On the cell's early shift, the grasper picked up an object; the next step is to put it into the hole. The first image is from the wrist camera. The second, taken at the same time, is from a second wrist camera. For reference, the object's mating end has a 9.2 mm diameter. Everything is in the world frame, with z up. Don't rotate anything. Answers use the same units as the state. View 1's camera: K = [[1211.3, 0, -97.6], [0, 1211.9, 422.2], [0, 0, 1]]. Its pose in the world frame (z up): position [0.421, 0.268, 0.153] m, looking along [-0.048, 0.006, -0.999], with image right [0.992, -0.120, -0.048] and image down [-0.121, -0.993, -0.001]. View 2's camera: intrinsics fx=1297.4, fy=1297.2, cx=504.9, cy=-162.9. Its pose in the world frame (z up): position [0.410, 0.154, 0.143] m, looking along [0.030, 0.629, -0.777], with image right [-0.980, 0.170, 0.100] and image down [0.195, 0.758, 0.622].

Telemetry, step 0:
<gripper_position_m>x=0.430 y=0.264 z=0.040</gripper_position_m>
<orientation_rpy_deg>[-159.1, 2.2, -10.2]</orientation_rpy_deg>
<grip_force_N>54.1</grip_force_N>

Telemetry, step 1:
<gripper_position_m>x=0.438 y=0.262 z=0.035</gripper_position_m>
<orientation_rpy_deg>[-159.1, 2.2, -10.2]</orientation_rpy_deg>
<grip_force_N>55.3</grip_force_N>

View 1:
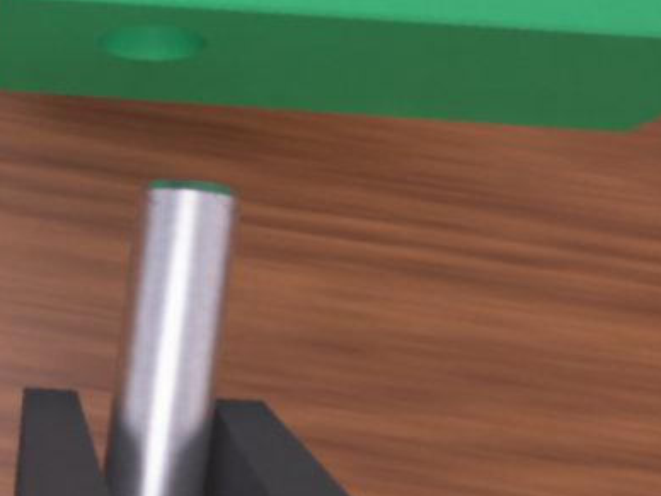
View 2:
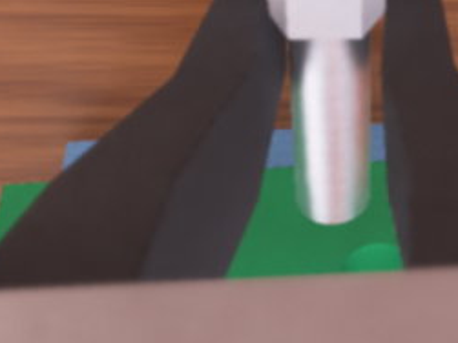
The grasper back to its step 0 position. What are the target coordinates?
x=0.430 y=0.264 z=0.040

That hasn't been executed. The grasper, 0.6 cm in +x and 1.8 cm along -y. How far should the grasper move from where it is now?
x=0.006 y=-0.018 z=0.000
